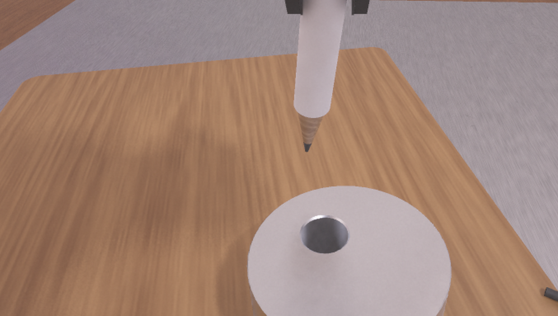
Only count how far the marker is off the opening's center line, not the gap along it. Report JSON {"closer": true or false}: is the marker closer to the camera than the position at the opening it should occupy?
{"closer": false}
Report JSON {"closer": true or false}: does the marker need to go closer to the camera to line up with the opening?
{"closer": true}
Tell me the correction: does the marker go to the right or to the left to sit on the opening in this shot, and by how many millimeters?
To the right, 6 millimeters
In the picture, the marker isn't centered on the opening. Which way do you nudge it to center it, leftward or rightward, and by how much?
Rightward, 6 mm
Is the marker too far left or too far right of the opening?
left
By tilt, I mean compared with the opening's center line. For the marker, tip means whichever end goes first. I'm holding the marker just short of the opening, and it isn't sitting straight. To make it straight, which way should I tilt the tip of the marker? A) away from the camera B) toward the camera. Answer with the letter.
B
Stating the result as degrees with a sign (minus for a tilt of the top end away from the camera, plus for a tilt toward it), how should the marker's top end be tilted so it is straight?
-13°
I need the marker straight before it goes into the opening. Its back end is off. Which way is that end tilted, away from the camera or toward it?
Toward the camera.
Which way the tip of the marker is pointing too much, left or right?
It points too much to the left.
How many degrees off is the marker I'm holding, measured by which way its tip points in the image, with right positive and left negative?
-6°
